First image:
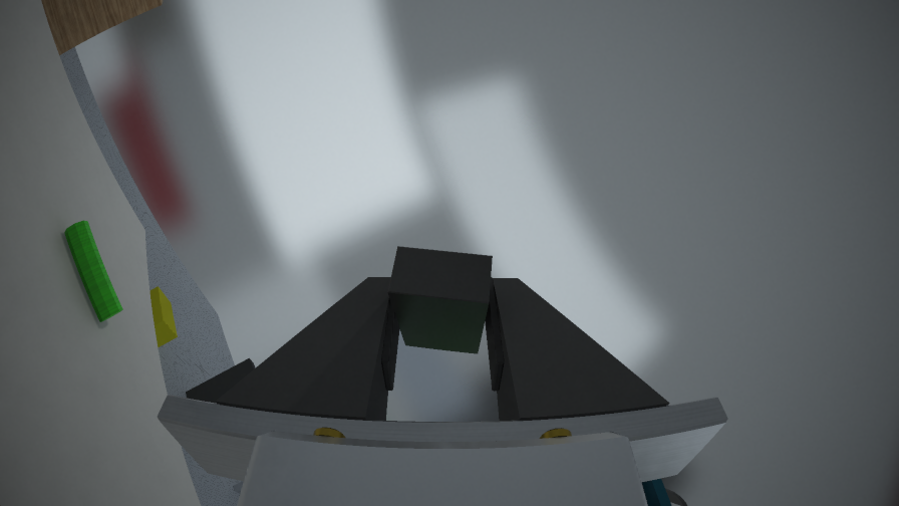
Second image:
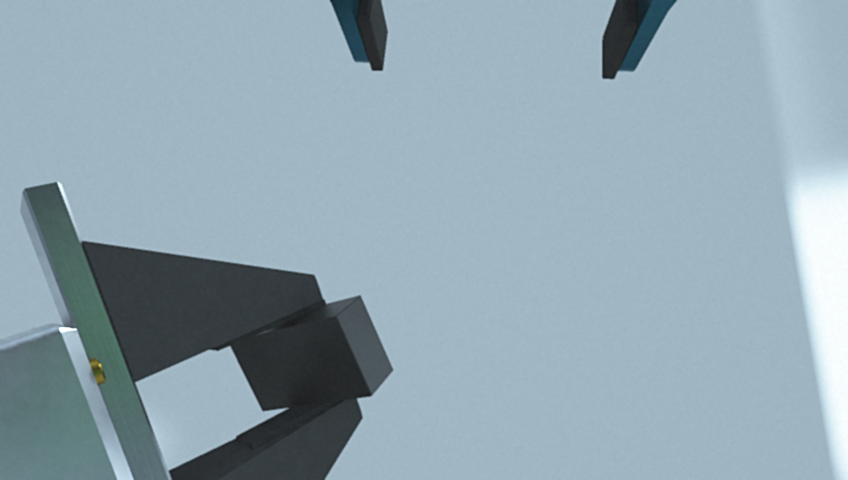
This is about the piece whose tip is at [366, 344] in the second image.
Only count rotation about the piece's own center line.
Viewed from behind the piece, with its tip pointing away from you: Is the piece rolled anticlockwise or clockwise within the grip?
clockwise

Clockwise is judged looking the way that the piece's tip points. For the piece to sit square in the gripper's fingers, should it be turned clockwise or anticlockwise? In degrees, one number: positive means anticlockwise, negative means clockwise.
7.1

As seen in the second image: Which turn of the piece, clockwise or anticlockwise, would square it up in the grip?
clockwise

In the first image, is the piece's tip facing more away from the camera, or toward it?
away
